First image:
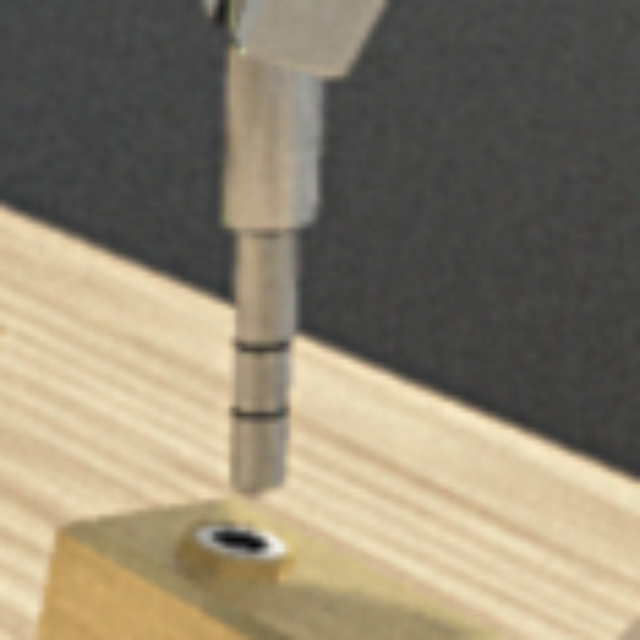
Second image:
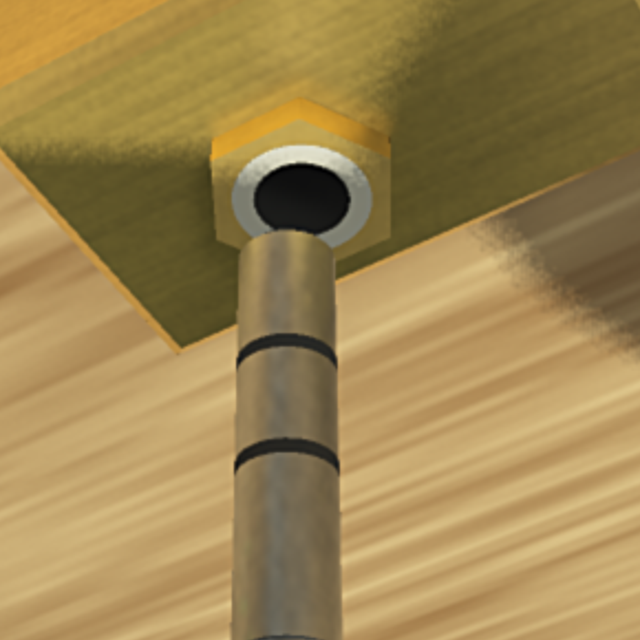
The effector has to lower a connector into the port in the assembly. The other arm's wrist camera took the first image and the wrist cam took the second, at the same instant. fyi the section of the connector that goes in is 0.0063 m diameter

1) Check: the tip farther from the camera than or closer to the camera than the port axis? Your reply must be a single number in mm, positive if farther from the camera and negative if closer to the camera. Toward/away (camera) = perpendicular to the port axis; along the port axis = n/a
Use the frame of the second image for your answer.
-0.7

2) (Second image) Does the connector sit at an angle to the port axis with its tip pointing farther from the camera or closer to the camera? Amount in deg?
11 degrees closer

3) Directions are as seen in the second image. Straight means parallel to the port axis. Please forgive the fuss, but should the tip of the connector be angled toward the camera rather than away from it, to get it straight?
No
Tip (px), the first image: (257, 488)
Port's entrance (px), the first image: (240, 541)
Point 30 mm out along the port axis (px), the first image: (305, 274)
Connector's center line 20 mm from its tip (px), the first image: (264, 312)
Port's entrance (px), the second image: (301, 200)
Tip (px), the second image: (286, 248)
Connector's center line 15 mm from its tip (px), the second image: (286, 444)
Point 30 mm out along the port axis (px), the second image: (296, 541)
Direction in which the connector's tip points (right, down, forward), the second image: [0.00, -0.77, 0.64]
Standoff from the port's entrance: 5.9 mm
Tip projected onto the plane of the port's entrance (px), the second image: (288, 192)
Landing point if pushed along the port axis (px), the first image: (244, 538)

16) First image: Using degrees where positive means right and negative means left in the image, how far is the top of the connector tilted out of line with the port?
-11°

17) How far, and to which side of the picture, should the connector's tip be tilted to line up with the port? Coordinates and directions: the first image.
11° to the left

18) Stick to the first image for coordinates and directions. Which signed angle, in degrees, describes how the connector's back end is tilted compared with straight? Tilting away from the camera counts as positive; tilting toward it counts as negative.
-4°

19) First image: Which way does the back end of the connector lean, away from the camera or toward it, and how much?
Toward the camera, 4 degrees.
